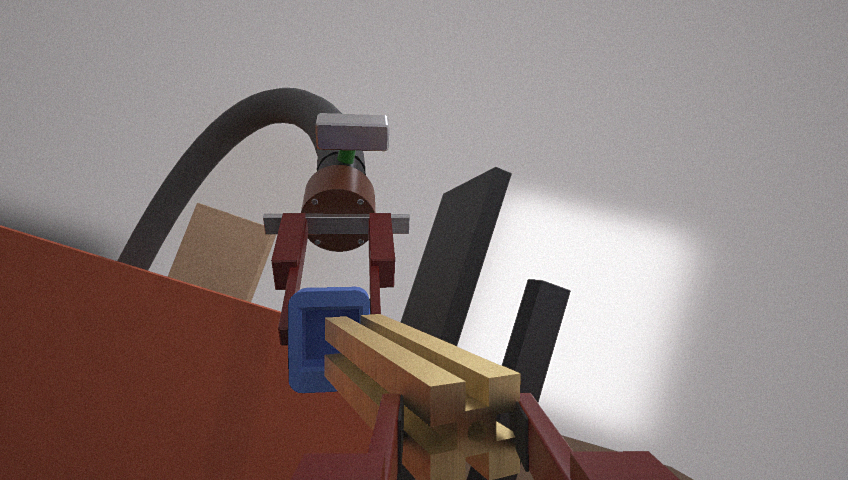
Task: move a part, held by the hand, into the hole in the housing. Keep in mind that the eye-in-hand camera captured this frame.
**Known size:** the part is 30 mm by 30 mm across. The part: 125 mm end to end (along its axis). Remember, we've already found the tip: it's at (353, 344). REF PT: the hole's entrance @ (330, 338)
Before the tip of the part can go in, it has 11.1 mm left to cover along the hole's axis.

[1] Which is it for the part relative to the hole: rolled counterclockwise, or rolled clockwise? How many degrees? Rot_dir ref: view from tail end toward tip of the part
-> Clockwise, 0.4 degrees
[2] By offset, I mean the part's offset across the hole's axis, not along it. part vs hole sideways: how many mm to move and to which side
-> 12.3 mm, left
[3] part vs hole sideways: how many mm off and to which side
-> 12.3 mm, right
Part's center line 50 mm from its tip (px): (386, 367)
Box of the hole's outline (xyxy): [301, 309, 359, 368]
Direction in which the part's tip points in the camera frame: [-0.43, 0.00, 0.90]
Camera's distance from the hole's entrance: 27.2 cm
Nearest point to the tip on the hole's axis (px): (329, 342)
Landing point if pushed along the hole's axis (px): (353, 340)
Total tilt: 17.4 degrees
